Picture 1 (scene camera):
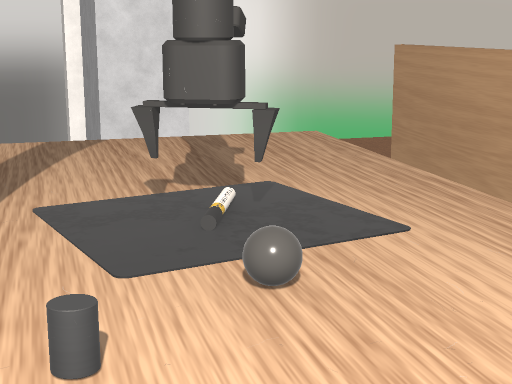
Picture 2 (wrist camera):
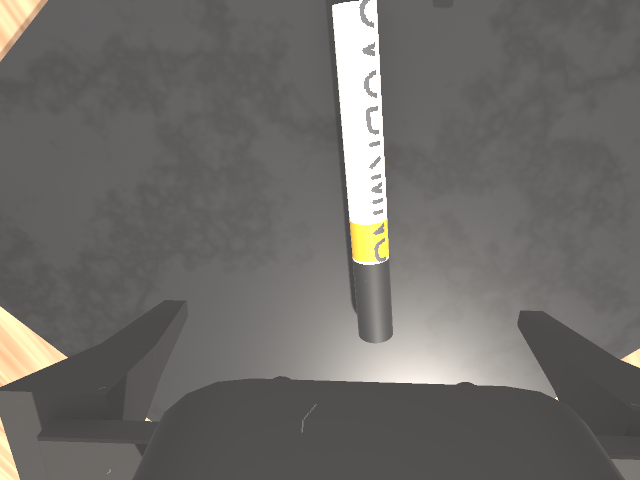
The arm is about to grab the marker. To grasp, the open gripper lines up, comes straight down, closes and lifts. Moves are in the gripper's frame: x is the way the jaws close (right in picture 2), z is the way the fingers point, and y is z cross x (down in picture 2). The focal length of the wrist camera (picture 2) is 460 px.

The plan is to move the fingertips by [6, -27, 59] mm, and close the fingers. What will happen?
It's held firmly, and lifts cleanly.

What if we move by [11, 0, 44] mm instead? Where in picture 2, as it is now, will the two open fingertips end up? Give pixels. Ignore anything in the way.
[245, 252] and [505, 260]

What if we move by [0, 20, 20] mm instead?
[206, 325] and [488, 334]

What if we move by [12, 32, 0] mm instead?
[229, 387] and [536, 396]

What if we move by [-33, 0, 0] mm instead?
[85, 304] and [415, 314]

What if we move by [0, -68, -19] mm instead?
[138, 93] and [606, 105]

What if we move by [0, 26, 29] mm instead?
[213, 325] and [478, 333]
